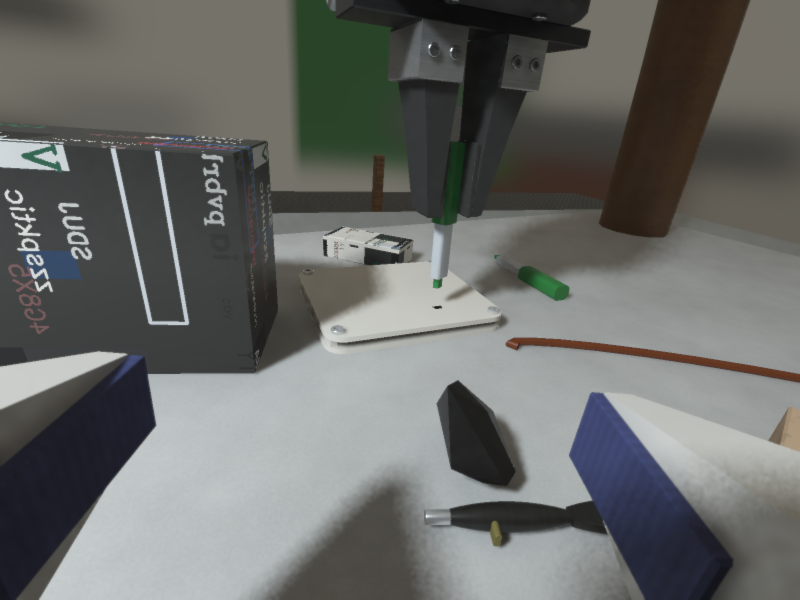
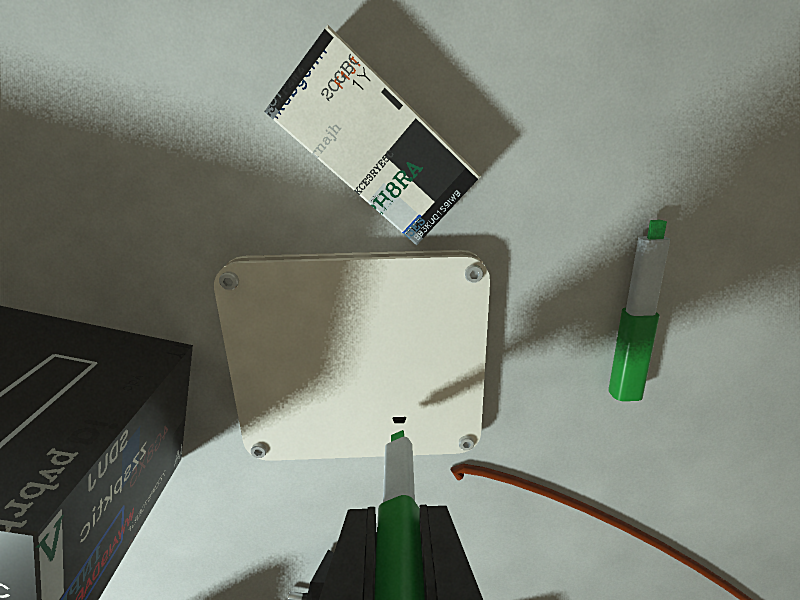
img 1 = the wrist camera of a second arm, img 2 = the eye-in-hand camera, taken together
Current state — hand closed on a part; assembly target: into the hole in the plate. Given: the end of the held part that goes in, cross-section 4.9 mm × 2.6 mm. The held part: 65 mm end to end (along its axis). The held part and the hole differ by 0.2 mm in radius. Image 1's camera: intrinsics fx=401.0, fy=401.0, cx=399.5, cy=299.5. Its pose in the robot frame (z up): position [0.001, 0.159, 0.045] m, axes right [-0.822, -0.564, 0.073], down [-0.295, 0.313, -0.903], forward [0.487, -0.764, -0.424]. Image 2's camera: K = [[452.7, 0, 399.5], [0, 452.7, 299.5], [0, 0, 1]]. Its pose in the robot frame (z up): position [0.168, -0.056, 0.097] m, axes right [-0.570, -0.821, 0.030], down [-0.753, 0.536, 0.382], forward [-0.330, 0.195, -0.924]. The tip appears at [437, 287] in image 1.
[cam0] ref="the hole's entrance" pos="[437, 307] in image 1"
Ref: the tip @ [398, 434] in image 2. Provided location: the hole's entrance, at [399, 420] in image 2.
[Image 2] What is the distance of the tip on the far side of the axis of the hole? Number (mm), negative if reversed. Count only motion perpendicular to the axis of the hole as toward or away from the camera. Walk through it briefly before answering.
Image 2: tip at [398, 434], hole at [399, 420]
Image 1: tip at [437, 287], hole at [437, 307]
Let g be the gap along the axis, d the offset away from image 2's camera, and s the offset to the right in image 2
s ≈ -0.5 mm
In image 2 it looks 4.9 mm out along the axis: 0.61 g + 0.79 d = 4.9
In image 1 it looks 9.7 mm out along the axis: 0.9 g - 0.37 d + 0.22 s = 9.7
Solving: g = 10.2 mm, d = -1.7 mm
Final answer: -1.7
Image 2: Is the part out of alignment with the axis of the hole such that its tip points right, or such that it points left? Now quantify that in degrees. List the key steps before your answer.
Tip at [398, 434]
50 mm back along its center line: [399, 570]
If it were straight, that would be at [404, 570]
The difference has a component of 5.0 px left
At about 4.13 px/mm, that's 5.0 / 4.13 = 1.2 mm
Its rear end leans asin(1.2 / 50) = 1° that way, so its tip points right
Final answer: 1° right
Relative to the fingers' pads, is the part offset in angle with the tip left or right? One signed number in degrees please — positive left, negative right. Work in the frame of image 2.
-1
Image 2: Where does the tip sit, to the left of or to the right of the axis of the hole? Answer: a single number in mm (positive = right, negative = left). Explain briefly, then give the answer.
Tip at [398, 434], hole at [399, 420]
Gap along the axis ≈ 10.2 mm
Pushed straight in, it lands at [397, 416]
Its miss has a component of 1.4 px left
Scale that way ≈ 2.73 px/mm
Offset = 1.4 / 2.73 = 0.5 mm
Final answer: -0.5
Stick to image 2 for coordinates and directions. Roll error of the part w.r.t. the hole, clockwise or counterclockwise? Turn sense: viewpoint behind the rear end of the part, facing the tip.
Counterclockwise
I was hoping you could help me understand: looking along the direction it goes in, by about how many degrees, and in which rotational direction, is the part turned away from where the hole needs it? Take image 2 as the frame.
27° counterclockwise
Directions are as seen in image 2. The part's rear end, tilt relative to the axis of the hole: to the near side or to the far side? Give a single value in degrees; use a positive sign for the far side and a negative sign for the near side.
0
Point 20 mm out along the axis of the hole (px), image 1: [442, 269]
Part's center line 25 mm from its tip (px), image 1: [442, 236]
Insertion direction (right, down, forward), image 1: [-0.07, 0.90, 0.42]
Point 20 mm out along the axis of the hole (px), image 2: [401, 458]
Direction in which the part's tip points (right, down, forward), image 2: [-0.01, -0.38, 0.92]
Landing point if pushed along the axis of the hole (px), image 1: [435, 306]
